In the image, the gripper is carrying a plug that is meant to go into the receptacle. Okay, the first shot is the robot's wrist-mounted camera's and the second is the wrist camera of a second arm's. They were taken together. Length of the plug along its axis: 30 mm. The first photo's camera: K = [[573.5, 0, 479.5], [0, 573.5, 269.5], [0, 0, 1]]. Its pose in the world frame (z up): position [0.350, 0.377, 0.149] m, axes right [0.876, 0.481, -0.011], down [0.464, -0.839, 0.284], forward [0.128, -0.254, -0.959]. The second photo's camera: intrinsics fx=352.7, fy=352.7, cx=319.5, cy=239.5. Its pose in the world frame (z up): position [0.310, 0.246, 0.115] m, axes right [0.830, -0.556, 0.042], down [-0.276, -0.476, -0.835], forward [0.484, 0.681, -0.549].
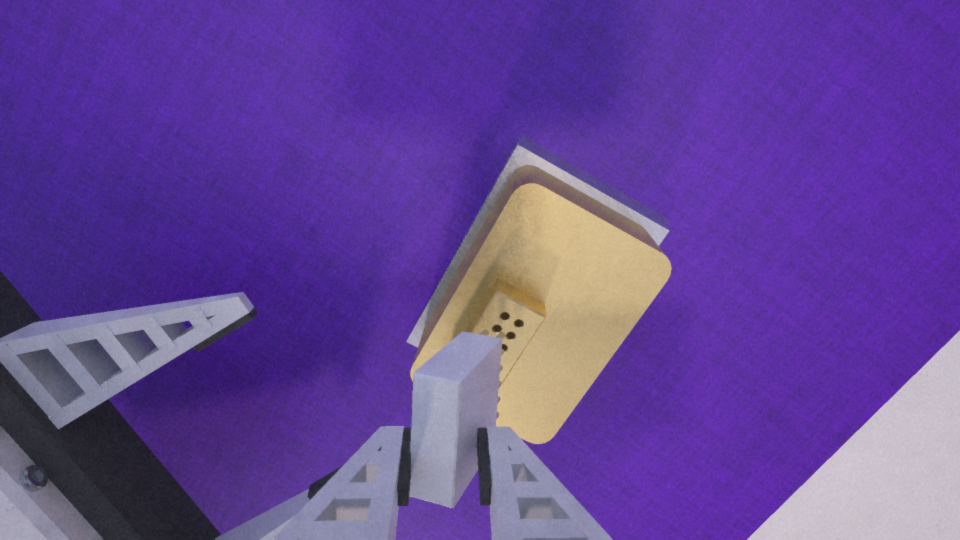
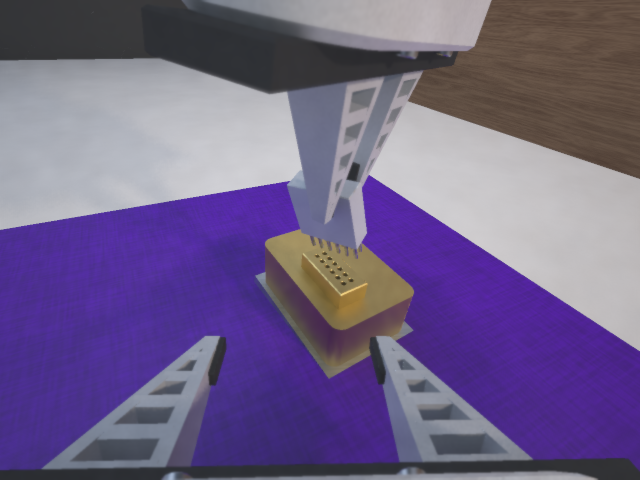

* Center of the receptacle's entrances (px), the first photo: [492, 350]
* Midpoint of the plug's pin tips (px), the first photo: [491, 373]
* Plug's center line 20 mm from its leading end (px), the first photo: [456, 414]
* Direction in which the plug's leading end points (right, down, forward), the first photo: [0.32, -0.19, 0.93]
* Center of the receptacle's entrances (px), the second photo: [333, 267]
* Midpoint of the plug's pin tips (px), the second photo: [336, 247]
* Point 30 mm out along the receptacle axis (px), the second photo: [343, 200]
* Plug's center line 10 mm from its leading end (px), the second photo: [332, 228]
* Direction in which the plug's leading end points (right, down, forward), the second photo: [0.17, 0.66, 0.73]
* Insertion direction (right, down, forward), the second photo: [-0.09, 0.79, 0.60]
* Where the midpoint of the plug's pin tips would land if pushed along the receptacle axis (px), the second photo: [333, 267]
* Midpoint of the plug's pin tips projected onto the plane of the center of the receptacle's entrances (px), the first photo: [492, 350]
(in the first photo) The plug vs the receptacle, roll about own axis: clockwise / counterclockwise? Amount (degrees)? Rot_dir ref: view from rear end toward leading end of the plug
27° counterclockwise
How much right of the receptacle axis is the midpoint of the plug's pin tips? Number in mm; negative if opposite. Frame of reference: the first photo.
0.0
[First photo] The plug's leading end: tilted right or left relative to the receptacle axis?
Right
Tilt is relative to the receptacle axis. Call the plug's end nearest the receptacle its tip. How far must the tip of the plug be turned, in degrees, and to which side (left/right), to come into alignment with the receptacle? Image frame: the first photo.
16 degrees, left
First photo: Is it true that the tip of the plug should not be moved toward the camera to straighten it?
No
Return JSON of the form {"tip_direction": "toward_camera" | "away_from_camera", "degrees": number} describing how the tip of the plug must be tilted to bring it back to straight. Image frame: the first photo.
{"tip_direction": "toward_camera", "degrees": 8}
